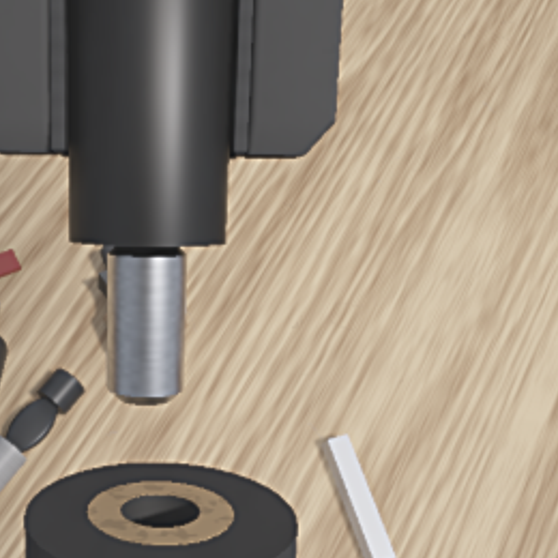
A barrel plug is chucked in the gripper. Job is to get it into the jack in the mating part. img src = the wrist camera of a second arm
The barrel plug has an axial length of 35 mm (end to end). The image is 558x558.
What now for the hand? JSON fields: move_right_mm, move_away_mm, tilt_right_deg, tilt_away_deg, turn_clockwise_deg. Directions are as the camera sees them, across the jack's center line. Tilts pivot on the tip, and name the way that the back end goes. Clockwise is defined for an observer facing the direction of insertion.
{"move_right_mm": 1.2, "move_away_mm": 0.0, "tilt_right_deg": 0, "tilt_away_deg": 0, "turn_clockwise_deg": 0}
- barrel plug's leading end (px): (145, 398)
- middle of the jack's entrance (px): (160, 510)
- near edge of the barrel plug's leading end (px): (144, 405)
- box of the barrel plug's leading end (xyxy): [118, 391, 172, 405]
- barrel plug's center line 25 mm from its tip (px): (151, 23)
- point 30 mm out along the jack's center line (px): (169, 80)
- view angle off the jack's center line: 65.5°
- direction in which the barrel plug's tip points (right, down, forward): [-0.01, 0.98, 0.18]
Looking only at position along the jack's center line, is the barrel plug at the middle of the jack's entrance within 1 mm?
no
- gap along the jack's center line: 8.5 mm
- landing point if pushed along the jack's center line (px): (143, 510)
